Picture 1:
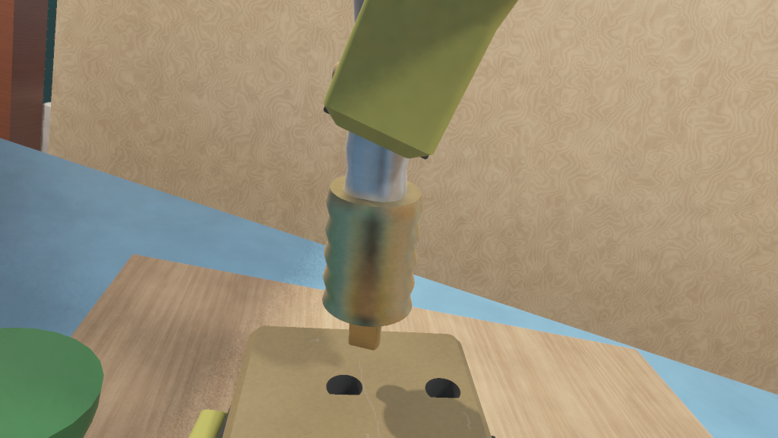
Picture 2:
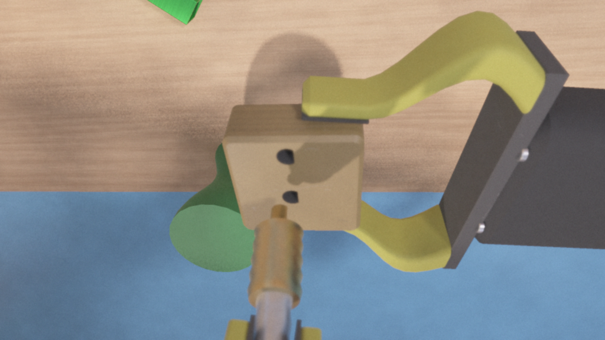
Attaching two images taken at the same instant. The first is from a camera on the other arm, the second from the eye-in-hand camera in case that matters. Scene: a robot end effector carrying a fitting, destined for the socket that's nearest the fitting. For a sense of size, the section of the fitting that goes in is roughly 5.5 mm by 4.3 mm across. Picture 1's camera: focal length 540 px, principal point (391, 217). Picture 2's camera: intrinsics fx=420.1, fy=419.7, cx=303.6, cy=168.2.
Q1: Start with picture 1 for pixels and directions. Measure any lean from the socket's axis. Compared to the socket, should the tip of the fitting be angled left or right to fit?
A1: Left.

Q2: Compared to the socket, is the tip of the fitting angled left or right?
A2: Right.

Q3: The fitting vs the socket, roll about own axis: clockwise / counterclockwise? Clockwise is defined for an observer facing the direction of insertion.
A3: clockwise

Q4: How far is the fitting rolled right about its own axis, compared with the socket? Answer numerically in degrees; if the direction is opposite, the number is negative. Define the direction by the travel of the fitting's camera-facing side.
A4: -19

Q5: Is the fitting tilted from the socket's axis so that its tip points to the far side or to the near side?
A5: far side

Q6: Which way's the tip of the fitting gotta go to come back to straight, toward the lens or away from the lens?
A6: Toward

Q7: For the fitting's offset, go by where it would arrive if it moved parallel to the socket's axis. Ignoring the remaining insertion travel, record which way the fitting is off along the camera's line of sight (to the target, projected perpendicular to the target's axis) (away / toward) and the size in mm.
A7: Away, 3 mm
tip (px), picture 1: (364, 342)
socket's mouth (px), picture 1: (344, 386)
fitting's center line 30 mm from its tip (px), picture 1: (376, 178)
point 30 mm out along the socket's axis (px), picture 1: (359, 227)
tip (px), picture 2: (280, 209)
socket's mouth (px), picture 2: (292, 197)
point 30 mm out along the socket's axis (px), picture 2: (283, 283)
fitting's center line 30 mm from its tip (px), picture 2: (273, 306)
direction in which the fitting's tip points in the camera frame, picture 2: [0.02, -0.72, 0.69]
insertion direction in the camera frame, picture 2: [0.06, -0.70, 0.71]
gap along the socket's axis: 7 mm
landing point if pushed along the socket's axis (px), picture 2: (282, 191)
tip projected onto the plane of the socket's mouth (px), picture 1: (360, 377)

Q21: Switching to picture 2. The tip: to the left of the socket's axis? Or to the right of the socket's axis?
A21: left

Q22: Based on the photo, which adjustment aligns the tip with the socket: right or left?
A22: right
